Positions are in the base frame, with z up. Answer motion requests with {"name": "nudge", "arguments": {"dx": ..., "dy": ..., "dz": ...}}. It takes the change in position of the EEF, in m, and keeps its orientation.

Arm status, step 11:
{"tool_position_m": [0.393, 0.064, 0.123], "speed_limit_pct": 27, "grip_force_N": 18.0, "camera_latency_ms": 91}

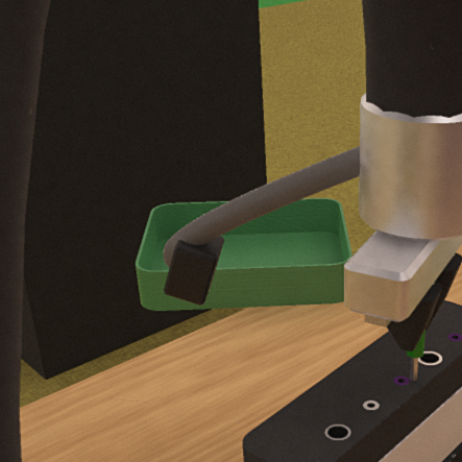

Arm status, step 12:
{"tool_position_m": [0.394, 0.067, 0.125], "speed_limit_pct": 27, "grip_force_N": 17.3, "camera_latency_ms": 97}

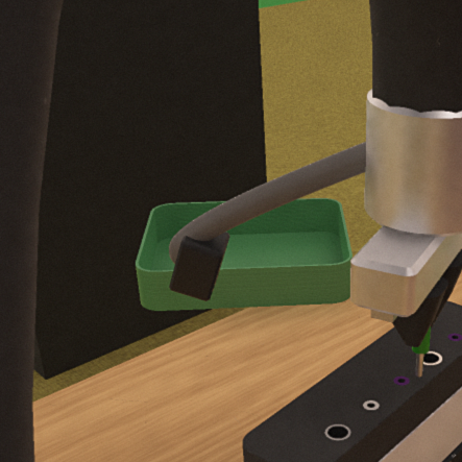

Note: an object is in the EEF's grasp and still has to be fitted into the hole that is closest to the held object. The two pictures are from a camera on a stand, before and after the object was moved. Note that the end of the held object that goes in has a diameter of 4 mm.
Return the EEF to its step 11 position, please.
{"name": "nudge", "arguments": {"dx": -0.001, "dy": -0.003, "dz": -0.002}}
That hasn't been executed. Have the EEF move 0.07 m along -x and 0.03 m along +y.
{"name": "nudge", "arguments": {"dx": -0.070, "dy": 0.030, "dz": 0.000}}
